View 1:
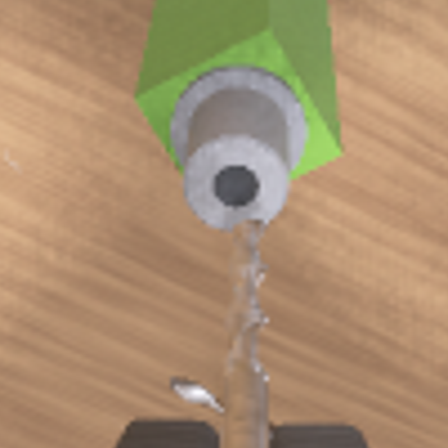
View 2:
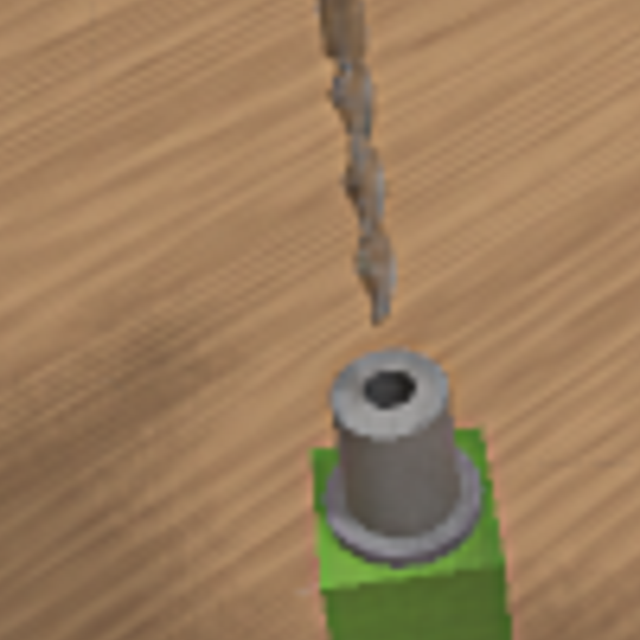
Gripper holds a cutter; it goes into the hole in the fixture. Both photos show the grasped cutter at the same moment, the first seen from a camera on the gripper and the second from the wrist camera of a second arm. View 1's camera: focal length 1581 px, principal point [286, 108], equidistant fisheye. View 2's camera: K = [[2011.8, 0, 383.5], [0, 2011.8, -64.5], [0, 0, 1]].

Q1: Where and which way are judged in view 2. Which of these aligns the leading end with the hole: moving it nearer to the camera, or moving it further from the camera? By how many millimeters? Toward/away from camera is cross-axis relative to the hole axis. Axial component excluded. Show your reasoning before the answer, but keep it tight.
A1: View 2: leading end at [381, 311], hole at [389, 389]
View 1: leading end at [250, 227], hole at [235, 186]
Let g be the gap along the axis, d the offset away from view 2's camera, and s the offset to the right in view 2
s ≈ 0.2 mm
In view 2 it looks 6.6 mm out along the axis: 0.7 g + 0.71 d = 6.6
In view 1 it looks 1.6 mm across the axis (right is positive): -0.84 d - 0.54 s = 1.6
Solving: g = 11.5 mm, d = -2.0 mm
Answer: further, 2.0 mm

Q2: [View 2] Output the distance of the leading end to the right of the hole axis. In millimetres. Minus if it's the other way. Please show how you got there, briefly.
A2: Leading end at [381, 311], hole at [389, 389]
Gap along the axis ≈ 11.5 mm
Pushed straight in, it lands at [393, 405]
Its miss has a component of 2.2 px to the right
Scale that way ≈ 11.07 px/mm
Offset = 2.2 / 11.07 = 0.2 mm
Answer: +0.2
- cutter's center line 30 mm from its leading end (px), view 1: [245, 399]
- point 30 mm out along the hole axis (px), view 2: [354, 130]
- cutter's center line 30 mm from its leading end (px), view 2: [344, 31]
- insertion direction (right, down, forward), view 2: [0.10, 0.83, 0.54]
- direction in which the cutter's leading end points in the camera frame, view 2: [0.10, 0.83, 0.54]
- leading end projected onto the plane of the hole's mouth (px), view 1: [252, 176]
